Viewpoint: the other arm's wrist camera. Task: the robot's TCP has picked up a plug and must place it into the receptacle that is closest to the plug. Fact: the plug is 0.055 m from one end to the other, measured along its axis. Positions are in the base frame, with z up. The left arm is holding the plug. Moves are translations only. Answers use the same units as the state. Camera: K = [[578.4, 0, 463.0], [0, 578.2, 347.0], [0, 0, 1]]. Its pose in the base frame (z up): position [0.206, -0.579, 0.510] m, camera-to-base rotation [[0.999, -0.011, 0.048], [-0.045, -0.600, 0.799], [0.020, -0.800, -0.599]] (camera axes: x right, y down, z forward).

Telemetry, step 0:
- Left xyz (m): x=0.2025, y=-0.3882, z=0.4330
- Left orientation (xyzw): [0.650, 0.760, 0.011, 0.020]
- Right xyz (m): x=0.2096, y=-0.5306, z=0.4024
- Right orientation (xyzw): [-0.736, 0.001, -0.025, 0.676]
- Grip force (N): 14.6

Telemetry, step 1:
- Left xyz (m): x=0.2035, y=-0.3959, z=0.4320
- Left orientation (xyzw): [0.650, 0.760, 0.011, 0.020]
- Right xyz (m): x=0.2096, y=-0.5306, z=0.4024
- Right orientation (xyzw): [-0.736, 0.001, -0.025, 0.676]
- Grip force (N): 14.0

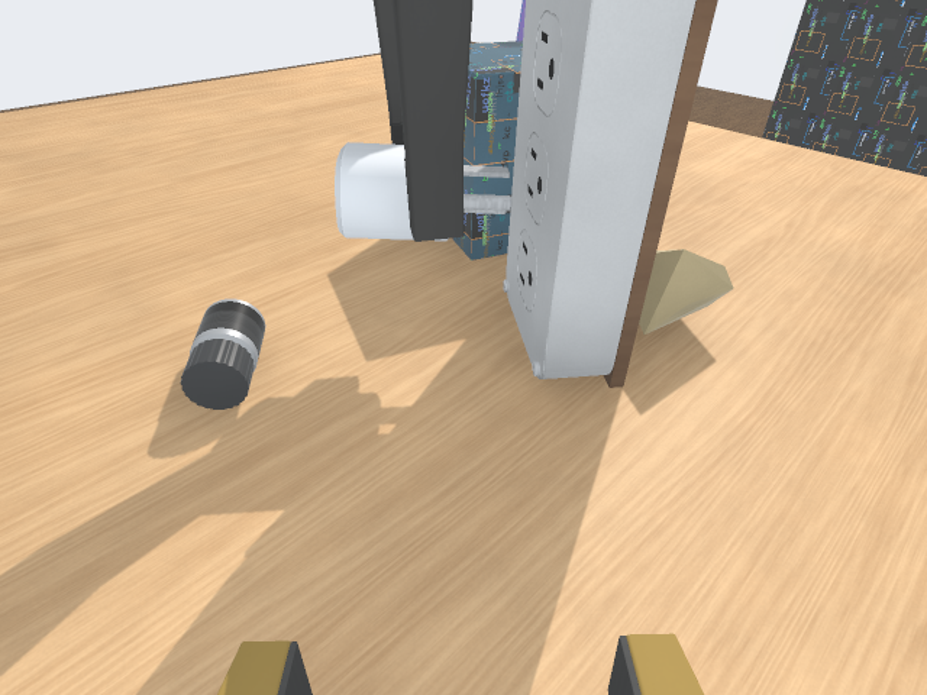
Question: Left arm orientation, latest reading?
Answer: [0.650, 0.760, 0.011, 0.020]
